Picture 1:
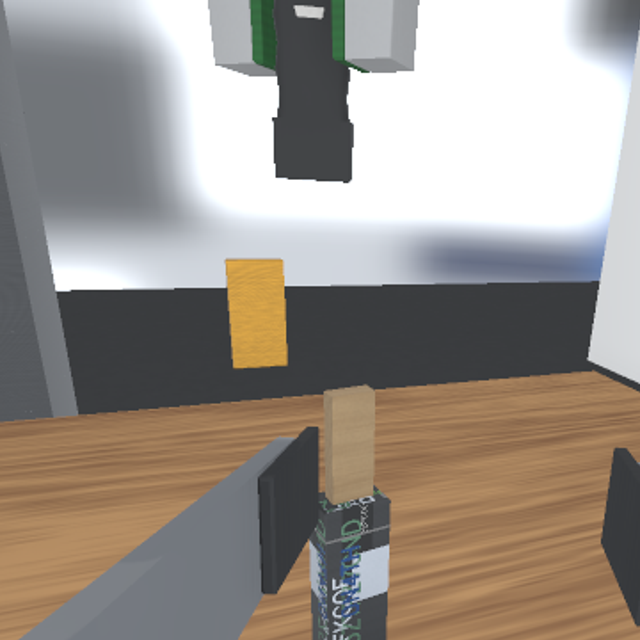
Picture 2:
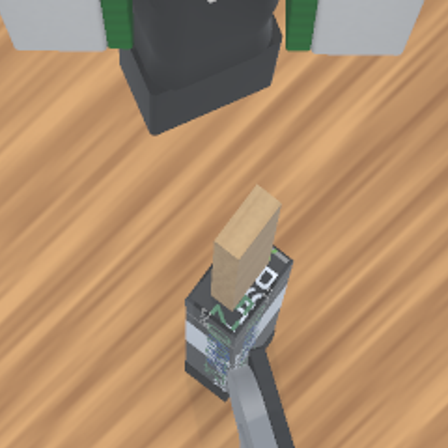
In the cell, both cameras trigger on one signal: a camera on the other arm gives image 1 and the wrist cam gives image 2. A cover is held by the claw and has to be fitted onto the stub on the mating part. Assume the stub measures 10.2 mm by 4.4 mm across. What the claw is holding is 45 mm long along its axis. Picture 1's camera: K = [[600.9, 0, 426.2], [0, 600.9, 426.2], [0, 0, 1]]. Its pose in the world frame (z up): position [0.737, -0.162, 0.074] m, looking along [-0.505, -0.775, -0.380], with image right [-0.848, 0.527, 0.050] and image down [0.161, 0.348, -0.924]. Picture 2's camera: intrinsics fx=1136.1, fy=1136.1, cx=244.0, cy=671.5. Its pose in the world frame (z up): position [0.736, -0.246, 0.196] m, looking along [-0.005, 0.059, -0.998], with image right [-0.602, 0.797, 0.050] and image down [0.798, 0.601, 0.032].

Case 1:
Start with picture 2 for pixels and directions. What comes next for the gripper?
Tilt the cover's tail end 2 deg to the left and 3 deg further from the camera, pivoting on its bottom. Turn it 28 deg anticlockwise, as seen from its tail end. Move the cover 7.7 mm to the right. Then slide it straight on.
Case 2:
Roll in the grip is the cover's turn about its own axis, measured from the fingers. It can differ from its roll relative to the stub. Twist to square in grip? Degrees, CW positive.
+24°
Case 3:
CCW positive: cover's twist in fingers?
+24°
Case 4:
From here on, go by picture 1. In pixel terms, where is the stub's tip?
[349, 390]
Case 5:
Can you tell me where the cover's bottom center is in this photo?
[315, 179]
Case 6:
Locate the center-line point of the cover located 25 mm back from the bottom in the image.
[312, 26]
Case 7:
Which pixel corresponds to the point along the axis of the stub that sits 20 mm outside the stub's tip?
[349, 298]
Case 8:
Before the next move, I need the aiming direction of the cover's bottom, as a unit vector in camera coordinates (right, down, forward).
[-0.06, 0.90, 0.43]
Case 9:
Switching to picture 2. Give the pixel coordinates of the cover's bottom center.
[196, 73]
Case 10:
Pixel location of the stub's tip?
[248, 222]
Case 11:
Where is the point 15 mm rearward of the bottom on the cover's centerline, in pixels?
[202, 1]
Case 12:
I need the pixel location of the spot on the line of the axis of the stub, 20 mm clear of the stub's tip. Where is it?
[256, 164]
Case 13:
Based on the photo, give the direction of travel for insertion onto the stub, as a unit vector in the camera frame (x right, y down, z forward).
[-0.05, -0.03, 1.00]
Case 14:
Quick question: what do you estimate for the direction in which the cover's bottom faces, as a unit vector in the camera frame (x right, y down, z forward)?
[-0.08, -0.08, 0.99]
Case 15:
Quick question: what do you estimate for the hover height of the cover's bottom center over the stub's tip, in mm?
42.1 mm
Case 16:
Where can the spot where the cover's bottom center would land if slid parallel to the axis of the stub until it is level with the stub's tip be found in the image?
[194, 219]
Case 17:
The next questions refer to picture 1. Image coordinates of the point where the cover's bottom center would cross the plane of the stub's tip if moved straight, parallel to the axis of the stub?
[319, 385]
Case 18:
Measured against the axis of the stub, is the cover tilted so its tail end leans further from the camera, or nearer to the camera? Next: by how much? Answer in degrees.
Nearer, 3 deg
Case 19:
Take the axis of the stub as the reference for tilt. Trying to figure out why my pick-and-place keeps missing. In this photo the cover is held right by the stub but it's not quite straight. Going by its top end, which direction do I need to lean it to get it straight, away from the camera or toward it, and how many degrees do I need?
Away from the camera, 3°
